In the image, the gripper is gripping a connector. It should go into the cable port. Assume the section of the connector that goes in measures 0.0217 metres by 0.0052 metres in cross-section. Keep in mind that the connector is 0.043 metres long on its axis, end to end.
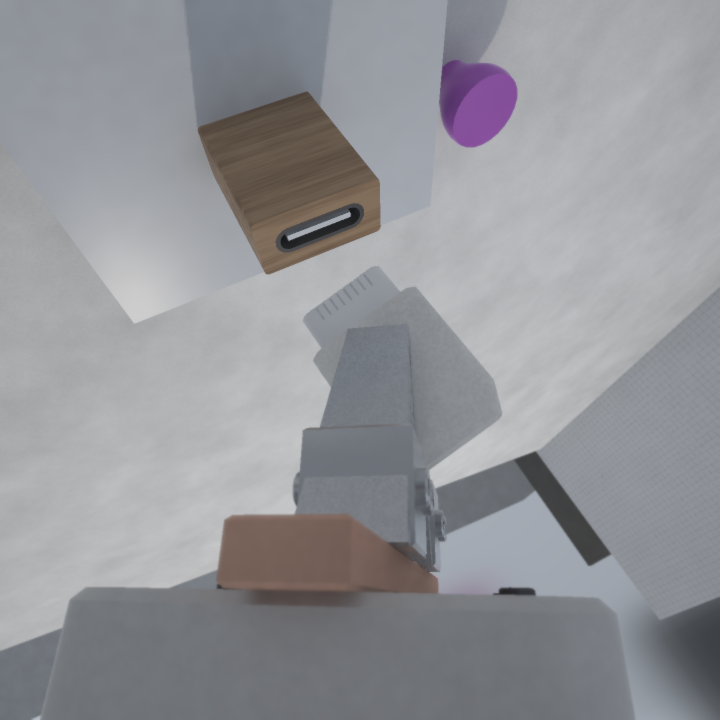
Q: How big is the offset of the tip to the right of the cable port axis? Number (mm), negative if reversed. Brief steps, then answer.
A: Tip at [341, 294], cable port at [320, 228]
Gap along the axis ≈ 22.5 mm
Pushed straight in, it lands at [303, 232]
Its miss has a component of 17.5 px left
Scale that way ≈ 3.99 px/mm
Offset = 17.5 / 3.99 = 4.4 mm
So: -4.4
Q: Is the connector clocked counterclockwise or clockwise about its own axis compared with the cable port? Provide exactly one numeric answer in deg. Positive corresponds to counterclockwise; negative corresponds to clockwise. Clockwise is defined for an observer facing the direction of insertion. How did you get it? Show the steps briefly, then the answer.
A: Across its tip, its midline runs from [303, 322] to [379, 267]
Matched to the cable port, that would run from [300, 316] to [380, 273]
So it's rolled about 15° counterclockwise
So: 15
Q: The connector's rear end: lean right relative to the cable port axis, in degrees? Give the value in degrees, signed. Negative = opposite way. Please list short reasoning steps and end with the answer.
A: Tip at [341, 294]
30 mm back along its center line: [419, 397]
If it were straight, that would be at [406, 398]
The difference has a component of 11.4 px right
At about 4.96 px/mm, that's 11.4 / 4.96 = 2.3 mm
Its rear end leans asin(2.3 / 30) = 4° that way, so its tip points left
So: 4
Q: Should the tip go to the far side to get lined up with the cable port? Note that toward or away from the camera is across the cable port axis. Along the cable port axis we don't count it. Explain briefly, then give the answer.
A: Tip at [341, 294], cable port at [320, 228]
Gap along the axis ≈ 22.5 mm
Pushed straight in, it lands at [303, 232]
Its miss has a component of 5.9 px to the near side
Scale that way ≈ 2.88 px/mm
Offset = 5.9 / 2.88 = 2.0 mm
So: yes
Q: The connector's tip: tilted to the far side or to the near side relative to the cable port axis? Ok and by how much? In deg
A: near side, 8 deg
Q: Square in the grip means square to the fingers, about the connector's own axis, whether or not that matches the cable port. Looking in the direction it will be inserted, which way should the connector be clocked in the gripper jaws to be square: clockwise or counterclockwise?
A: Clockwise
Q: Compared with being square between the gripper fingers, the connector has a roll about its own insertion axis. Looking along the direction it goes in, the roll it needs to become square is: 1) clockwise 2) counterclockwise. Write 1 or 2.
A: 1
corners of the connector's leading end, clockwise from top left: [299, 317], [377, 261], [381, 272], [306, 326]
